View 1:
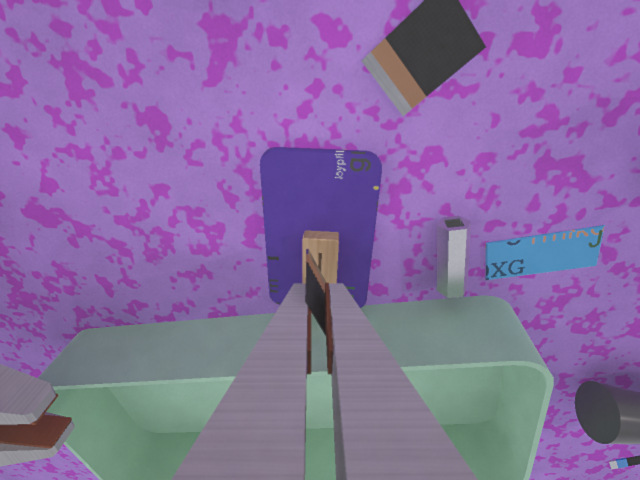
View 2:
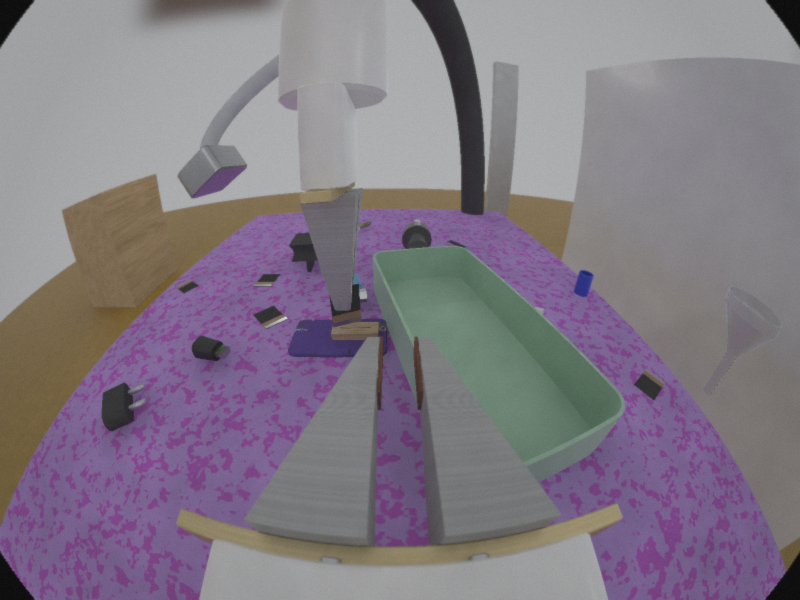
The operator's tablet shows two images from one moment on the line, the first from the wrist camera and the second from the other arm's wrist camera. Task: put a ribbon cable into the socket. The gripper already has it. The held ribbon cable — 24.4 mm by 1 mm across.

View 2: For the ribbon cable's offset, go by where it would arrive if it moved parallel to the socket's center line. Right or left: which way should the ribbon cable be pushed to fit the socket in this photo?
It should be pushed to the right.
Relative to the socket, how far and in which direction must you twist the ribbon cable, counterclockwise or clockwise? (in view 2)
Twist it 24.5° clockwise.
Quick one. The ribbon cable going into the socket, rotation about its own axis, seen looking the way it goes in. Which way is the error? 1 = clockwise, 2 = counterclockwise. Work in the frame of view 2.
2
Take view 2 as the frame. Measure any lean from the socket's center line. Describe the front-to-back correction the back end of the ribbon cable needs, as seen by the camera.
Leaning toward the camera
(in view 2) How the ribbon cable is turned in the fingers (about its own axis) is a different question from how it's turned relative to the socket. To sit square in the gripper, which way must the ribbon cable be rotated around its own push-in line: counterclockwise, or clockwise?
It must be rotated clockwise, by 24.5 degrees.
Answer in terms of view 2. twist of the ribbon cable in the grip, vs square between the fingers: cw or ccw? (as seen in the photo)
ccw
